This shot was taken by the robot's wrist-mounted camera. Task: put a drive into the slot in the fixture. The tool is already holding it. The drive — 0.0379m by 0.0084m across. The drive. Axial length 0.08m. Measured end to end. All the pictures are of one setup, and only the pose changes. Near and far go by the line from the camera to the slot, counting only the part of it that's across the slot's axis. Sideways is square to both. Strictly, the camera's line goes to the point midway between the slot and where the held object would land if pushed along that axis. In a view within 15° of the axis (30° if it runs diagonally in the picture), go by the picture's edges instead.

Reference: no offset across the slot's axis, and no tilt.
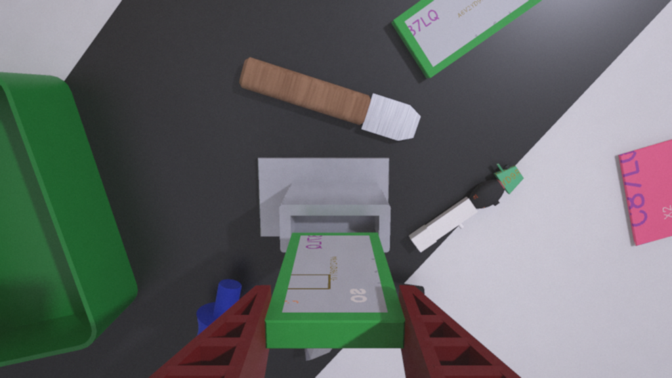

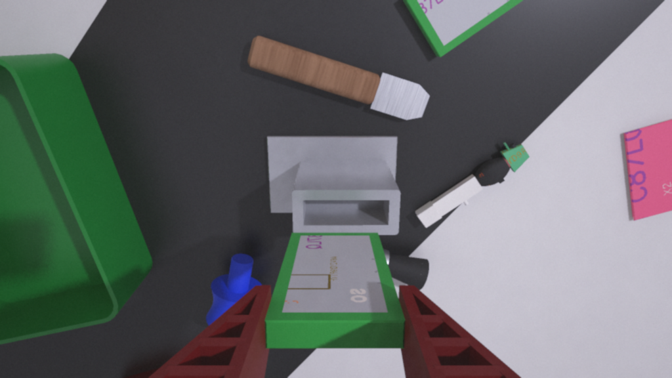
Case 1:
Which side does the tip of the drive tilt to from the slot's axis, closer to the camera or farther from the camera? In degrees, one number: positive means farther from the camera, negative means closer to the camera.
7

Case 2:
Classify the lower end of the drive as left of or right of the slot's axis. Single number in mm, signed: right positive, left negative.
-5.9

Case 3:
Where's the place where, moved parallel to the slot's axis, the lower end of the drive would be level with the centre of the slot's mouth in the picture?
[334, 217]

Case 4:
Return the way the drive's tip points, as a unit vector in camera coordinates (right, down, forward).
[0.00, -0.20, 0.98]

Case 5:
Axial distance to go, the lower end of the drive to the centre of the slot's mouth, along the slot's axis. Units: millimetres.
27.5 mm

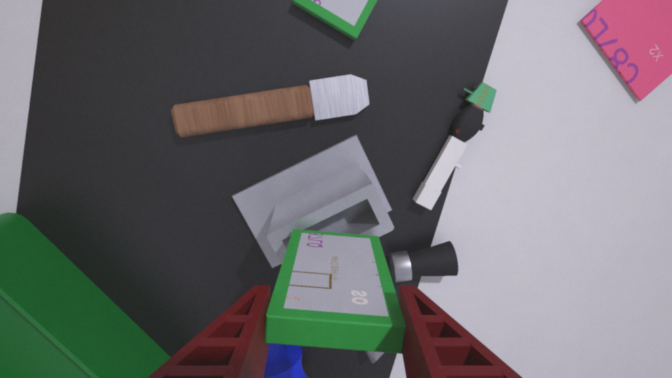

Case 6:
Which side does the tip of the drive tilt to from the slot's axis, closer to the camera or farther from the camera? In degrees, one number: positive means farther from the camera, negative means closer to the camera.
1

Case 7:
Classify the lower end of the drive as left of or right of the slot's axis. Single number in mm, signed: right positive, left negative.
1.0

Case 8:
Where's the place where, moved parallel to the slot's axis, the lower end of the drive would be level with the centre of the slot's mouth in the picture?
[334, 238]

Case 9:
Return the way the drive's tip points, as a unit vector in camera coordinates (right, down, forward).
[0.00, -0.20, 0.98]

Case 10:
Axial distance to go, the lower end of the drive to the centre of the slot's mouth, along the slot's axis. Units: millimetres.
4.4 mm

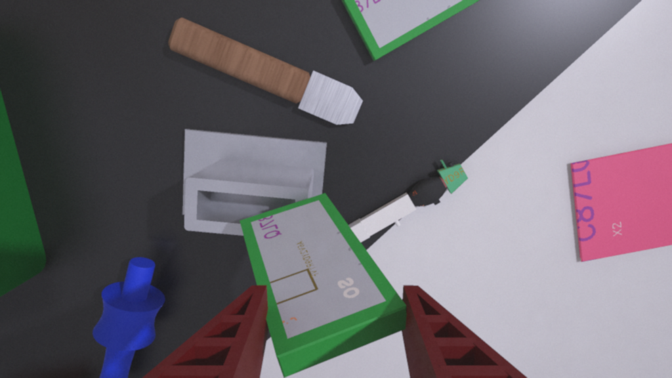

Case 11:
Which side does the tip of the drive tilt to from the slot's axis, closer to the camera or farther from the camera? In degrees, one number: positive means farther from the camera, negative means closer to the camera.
-1

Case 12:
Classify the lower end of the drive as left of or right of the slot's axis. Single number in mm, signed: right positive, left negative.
15.7

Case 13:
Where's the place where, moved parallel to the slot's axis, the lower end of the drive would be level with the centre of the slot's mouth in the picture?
[286, 210]

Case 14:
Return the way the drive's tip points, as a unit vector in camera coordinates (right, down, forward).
[-0.31, -0.38, 0.87]

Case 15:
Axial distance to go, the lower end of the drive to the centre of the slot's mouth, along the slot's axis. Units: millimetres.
5.8 mm

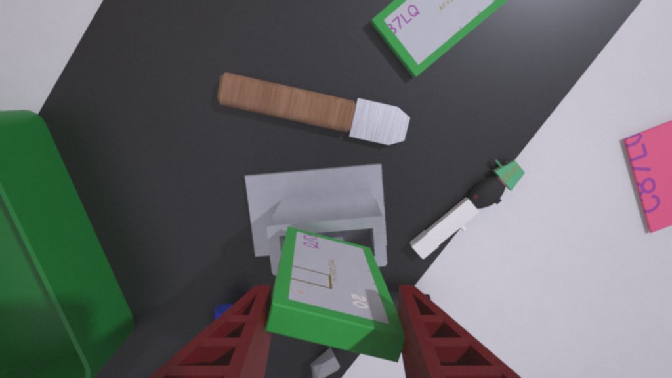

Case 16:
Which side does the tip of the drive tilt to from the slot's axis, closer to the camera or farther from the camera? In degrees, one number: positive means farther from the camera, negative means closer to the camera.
2

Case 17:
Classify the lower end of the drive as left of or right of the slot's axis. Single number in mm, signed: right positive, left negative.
-0.2

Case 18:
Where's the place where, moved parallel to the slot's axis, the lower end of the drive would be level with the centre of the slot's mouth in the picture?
[327, 241]

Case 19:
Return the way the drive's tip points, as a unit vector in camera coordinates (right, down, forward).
[-0.05, -0.17, 0.98]

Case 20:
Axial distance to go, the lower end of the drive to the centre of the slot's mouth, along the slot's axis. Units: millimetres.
5.9 mm

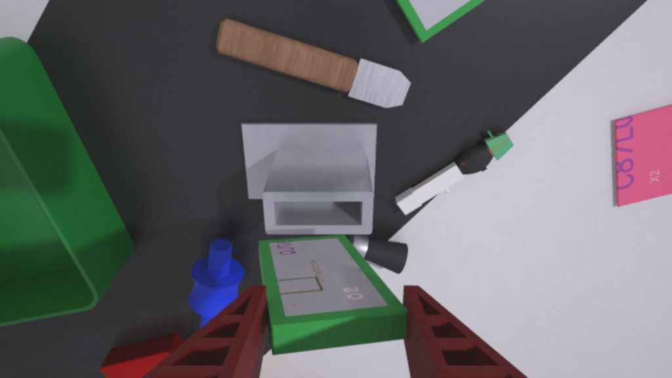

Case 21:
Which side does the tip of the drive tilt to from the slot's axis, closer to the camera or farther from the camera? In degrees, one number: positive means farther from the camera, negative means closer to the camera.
18

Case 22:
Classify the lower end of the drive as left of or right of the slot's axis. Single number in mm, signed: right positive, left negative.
-6.1

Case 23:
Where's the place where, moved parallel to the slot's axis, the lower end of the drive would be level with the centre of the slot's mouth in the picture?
[305, 216]

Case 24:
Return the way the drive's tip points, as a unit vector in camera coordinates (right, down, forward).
[-0.21, -0.16, 0.96]

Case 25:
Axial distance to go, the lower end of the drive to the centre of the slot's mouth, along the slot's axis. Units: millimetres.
26.0 mm

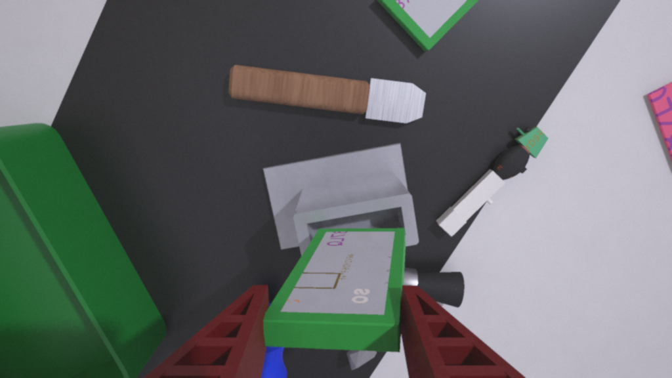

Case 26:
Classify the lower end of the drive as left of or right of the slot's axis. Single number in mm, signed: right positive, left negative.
1.8

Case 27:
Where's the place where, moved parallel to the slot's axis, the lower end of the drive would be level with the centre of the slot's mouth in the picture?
[361, 234]

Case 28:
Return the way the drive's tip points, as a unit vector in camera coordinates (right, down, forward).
[0.17, -0.23, 0.96]

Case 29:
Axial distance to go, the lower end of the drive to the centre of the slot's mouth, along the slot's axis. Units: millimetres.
4.2 mm

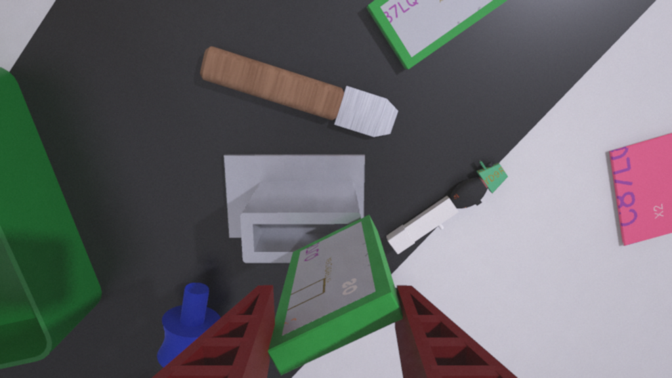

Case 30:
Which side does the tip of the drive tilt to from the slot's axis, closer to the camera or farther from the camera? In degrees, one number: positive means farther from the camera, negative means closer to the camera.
4

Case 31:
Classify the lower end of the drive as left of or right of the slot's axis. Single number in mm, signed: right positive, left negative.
15.2

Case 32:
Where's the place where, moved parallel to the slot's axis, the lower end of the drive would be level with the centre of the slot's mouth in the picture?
[334, 238]

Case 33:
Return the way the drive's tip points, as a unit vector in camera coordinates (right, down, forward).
[0.00, -0.20, 0.98]

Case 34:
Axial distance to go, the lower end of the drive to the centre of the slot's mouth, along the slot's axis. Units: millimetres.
3.1 mm
